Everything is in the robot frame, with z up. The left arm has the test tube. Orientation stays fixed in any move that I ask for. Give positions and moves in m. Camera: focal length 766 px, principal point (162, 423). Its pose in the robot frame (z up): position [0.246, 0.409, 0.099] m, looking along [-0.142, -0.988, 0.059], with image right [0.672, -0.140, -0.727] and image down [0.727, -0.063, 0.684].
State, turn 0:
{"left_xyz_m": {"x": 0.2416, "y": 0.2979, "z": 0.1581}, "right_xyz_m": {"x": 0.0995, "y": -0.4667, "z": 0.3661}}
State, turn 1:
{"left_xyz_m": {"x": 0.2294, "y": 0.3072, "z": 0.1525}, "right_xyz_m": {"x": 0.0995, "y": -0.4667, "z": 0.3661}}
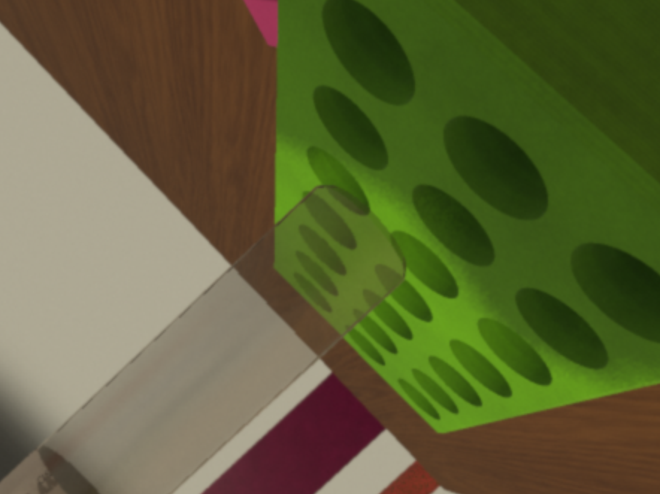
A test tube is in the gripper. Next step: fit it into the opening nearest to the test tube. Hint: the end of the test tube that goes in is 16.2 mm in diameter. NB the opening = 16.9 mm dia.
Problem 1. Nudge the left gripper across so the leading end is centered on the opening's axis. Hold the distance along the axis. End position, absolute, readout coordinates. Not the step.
{"x": 0.2347, "y": 0.3044, "z": 0.1525}
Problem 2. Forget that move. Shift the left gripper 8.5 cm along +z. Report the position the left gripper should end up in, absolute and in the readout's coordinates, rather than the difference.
{"x": 0.2294, "y": 0.3072, "z": 0.2375}
